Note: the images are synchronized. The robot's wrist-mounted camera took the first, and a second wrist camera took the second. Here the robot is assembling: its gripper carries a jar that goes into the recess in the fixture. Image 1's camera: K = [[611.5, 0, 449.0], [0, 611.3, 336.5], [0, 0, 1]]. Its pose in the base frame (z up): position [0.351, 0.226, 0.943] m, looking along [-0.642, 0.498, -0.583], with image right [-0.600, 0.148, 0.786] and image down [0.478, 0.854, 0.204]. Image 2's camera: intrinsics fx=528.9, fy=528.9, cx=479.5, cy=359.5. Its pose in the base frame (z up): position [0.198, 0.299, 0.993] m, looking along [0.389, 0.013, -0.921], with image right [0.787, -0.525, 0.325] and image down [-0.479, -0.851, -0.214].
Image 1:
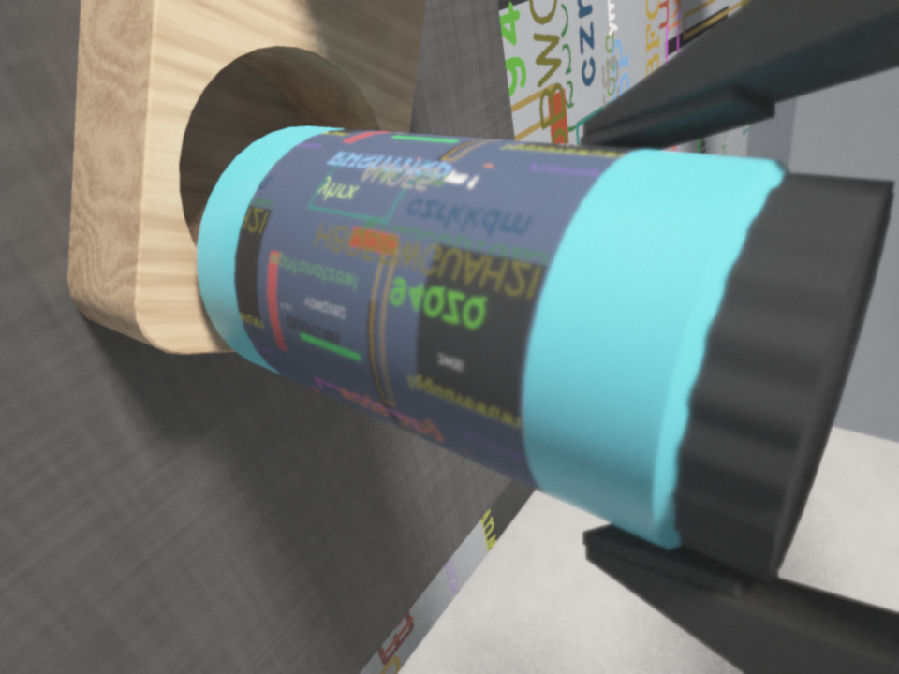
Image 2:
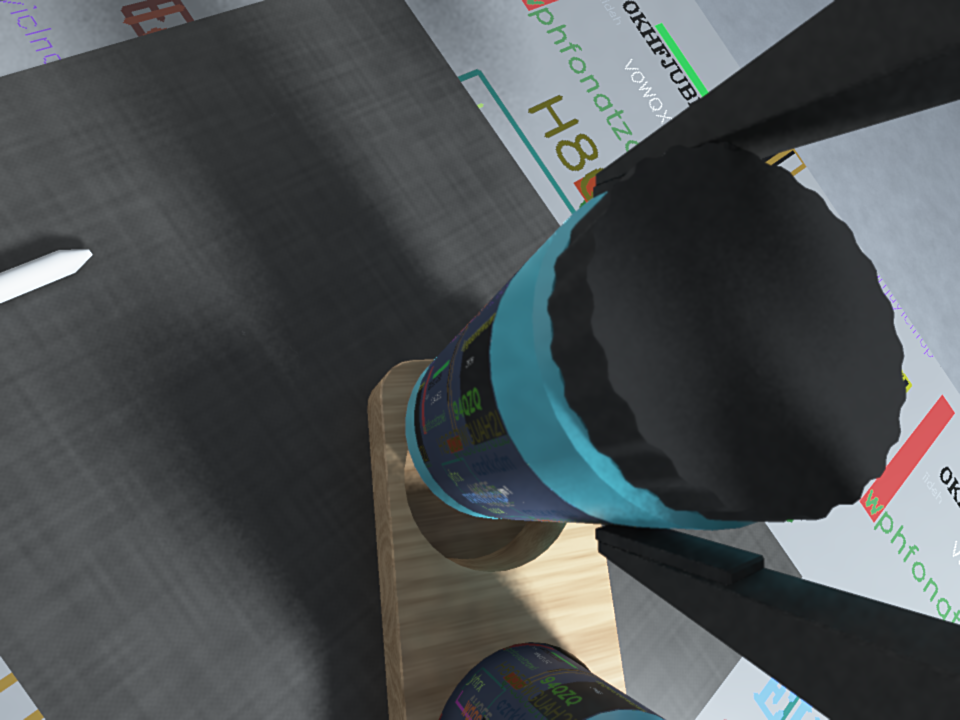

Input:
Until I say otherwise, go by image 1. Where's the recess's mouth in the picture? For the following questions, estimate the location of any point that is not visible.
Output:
x=301, y=186
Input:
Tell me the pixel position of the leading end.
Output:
x=304, y=252
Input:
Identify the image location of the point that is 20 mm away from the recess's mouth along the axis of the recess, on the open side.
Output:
x=356, y=191
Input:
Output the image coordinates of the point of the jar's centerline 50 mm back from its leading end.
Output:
x=458, y=291
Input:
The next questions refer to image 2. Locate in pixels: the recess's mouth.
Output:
x=495, y=473
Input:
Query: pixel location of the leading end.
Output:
x=490, y=427
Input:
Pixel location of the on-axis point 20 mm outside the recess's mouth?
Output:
x=517, y=472
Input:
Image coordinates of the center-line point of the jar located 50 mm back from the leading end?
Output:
x=554, y=401
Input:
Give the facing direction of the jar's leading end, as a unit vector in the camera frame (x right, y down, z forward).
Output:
[-0.32, 0.25, 0.91]
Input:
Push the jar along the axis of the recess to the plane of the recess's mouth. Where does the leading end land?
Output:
x=487, y=427
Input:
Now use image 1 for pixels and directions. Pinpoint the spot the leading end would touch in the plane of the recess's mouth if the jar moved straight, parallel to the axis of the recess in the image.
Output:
x=297, y=251
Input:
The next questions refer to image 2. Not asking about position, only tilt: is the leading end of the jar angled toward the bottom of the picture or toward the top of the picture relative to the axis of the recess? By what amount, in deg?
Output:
Down, 2°
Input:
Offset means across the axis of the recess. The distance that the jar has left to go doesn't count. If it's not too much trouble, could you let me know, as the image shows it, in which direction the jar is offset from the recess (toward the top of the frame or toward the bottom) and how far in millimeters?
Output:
Toward the top of the frame, 16.3 mm
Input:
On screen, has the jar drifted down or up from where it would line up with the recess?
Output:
Up
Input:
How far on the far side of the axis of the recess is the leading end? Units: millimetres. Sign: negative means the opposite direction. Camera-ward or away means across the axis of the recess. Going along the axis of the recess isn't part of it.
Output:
-0.1
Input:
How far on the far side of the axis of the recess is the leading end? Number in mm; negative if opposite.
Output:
-0.1
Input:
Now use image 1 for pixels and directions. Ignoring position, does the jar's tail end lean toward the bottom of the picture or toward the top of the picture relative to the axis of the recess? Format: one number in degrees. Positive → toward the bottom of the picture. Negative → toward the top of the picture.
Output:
2
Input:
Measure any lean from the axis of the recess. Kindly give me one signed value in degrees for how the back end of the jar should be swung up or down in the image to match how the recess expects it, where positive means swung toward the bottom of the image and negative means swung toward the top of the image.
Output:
-2°
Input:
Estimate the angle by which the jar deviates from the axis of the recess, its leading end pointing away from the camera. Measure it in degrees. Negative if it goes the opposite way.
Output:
0
